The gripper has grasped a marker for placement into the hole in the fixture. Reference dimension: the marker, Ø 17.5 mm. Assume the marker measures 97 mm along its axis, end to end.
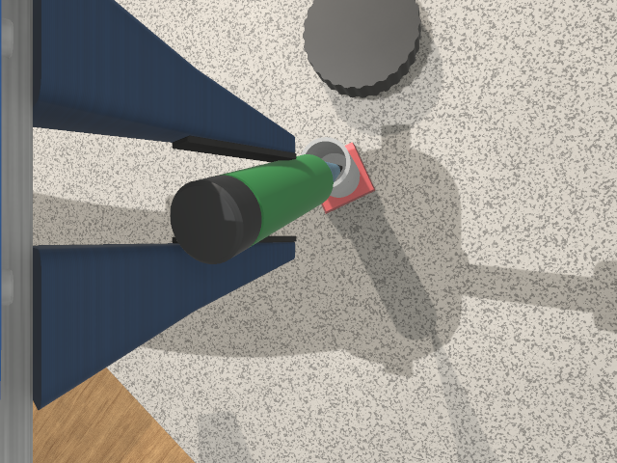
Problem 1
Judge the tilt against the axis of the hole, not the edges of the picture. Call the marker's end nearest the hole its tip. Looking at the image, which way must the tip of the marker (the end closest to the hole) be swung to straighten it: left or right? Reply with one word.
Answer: left
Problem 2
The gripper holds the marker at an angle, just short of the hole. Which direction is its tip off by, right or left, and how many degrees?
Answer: Right, 9.1 degrees
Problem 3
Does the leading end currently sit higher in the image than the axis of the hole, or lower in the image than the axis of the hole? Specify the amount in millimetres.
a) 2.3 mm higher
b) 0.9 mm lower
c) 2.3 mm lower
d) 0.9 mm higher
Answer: c
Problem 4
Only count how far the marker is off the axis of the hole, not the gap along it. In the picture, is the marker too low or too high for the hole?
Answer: It's too low in the picture.
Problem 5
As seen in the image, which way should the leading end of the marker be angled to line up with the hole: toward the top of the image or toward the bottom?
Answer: bottom
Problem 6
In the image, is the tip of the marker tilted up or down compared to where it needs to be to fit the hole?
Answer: up
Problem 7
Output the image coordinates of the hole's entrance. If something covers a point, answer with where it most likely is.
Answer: [324, 163]
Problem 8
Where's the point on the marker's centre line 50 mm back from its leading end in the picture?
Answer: [293, 187]
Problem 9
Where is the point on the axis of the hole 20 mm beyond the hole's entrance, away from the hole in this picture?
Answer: [315, 154]
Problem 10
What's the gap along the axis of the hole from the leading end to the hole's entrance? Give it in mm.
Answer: Hard to tell when looking along the axis: roughly 0 to 11 mm. A side view would settle it.
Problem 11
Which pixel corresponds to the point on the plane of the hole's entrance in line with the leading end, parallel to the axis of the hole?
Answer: [340, 167]
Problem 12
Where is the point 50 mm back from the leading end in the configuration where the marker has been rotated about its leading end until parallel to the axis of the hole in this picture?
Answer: [318, 141]
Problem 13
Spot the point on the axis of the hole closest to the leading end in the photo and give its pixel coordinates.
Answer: [324, 162]
